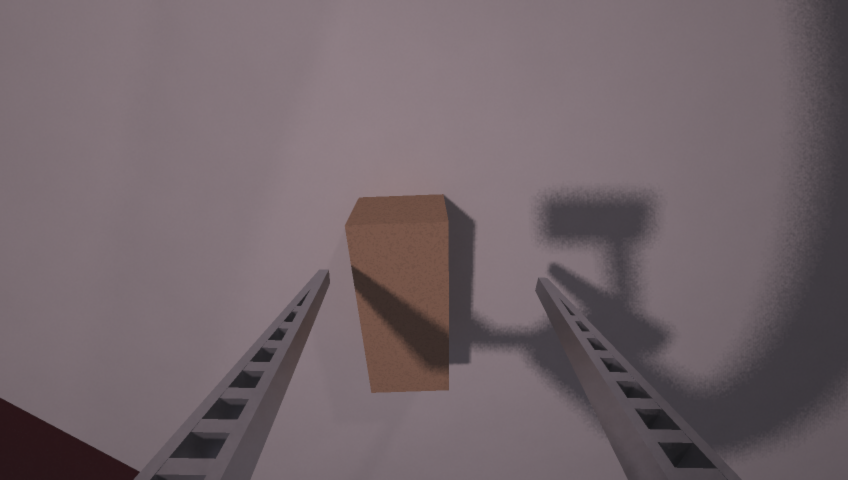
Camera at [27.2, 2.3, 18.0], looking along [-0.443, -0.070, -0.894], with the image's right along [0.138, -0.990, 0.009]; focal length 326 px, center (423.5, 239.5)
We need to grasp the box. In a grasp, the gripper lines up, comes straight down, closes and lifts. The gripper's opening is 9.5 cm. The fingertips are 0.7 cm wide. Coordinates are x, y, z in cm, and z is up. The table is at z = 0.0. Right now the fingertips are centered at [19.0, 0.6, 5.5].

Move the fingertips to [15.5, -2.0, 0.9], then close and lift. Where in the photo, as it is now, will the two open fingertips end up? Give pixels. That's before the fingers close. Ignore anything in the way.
[388, 287] and [537, 293]

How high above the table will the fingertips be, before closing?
0.9 cm

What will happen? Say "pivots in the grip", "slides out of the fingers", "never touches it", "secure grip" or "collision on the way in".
collision on the way in

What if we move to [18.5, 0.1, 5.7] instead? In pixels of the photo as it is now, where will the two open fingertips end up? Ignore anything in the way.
[338, 290] and [544, 297]

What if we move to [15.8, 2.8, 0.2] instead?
[313, 270] and [462, 275]
